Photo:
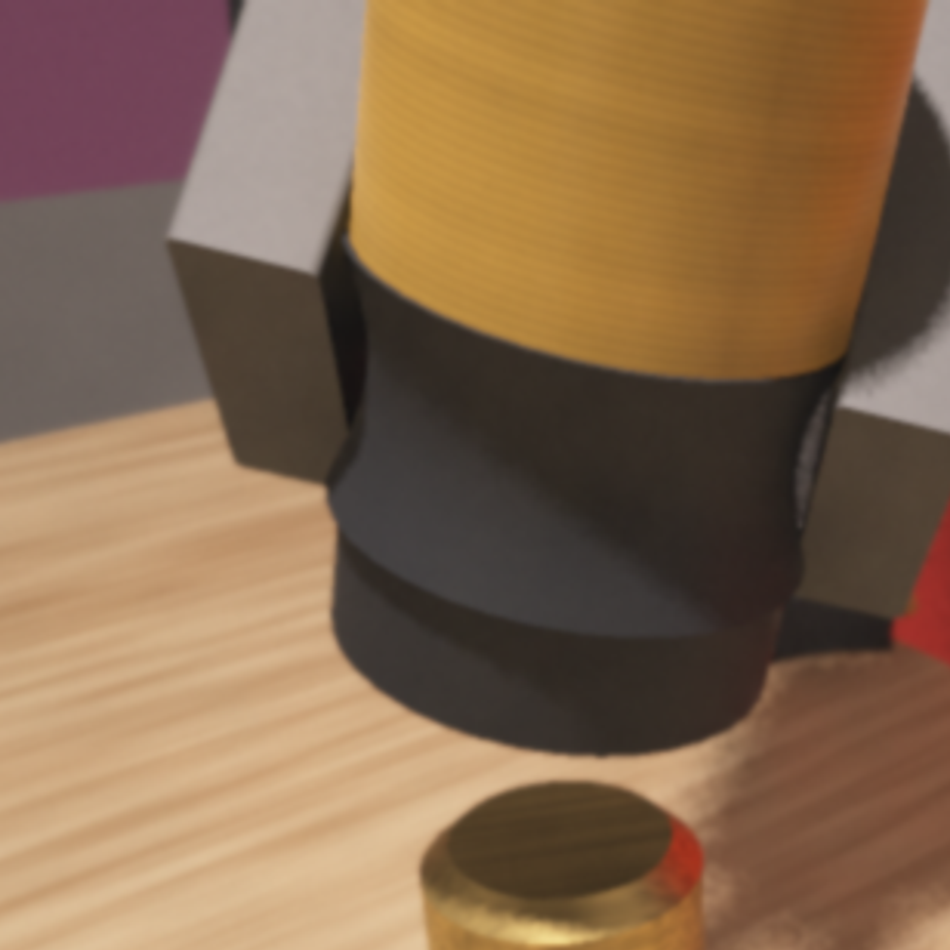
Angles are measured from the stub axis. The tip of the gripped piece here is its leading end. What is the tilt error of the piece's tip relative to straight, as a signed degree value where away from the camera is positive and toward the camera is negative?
+3°

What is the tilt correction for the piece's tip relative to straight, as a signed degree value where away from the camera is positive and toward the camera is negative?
-3°

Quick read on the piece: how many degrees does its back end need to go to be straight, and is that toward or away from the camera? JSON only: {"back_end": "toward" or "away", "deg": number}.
{"back_end": "away", "deg": 3}

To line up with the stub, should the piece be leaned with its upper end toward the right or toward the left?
Its upper end should be leaned toward the left.

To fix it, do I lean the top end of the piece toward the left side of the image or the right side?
Left side

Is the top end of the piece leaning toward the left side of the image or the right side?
Right side

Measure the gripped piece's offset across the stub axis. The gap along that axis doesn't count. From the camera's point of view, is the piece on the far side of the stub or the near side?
The far side
